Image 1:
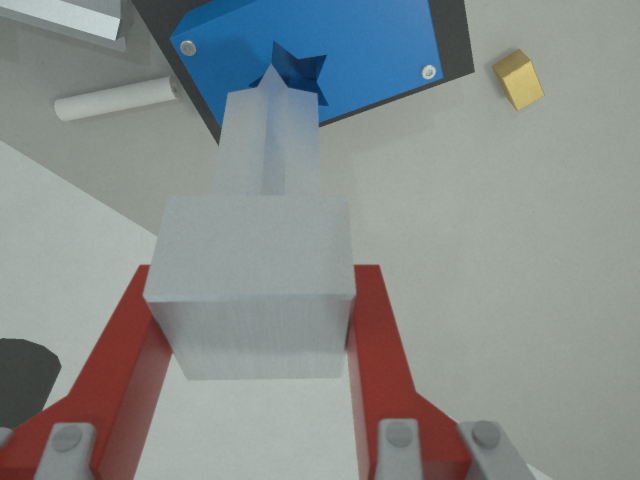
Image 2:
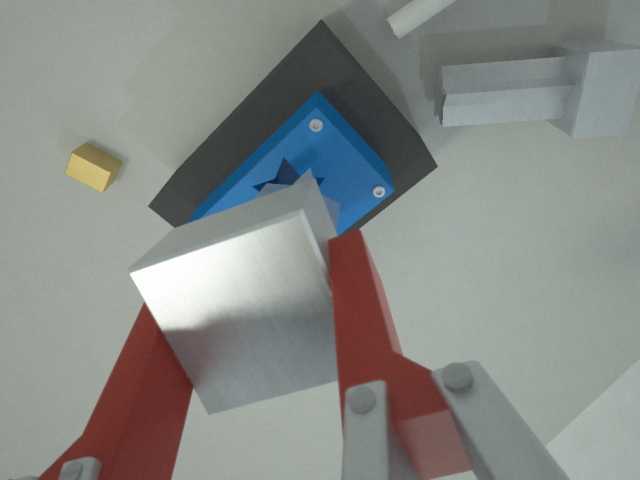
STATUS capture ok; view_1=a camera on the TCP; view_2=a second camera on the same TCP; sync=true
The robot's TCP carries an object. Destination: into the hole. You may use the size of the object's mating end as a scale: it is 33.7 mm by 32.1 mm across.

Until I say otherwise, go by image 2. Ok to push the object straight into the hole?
Not yet. Swing the object's rear end 5.1 deg right and 8.2 deg farther from the camera, pivoting on its tip. Turn it 21.9 deg counterclockwise, as seen from its rear end. Move the object 5.6 mm left and 3.8 mm farther from the camera. Then push it straight in.
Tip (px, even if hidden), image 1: (273, 103)
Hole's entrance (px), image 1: (292, 83)
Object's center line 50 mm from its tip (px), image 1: (267, 196)
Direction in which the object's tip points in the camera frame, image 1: [-0.03, -0.78, 0.62]
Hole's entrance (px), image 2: (290, 193)
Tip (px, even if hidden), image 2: (300, 204)
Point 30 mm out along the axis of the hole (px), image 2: (285, 221)
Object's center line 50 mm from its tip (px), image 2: (283, 245)
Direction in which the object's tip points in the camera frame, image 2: [0.08, -0.36, 0.93]
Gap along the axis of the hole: 18.7 mm
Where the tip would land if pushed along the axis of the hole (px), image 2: (302, 187)
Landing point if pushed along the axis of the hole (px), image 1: (276, 84)
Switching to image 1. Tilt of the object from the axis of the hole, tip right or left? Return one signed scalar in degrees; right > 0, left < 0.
-1.3
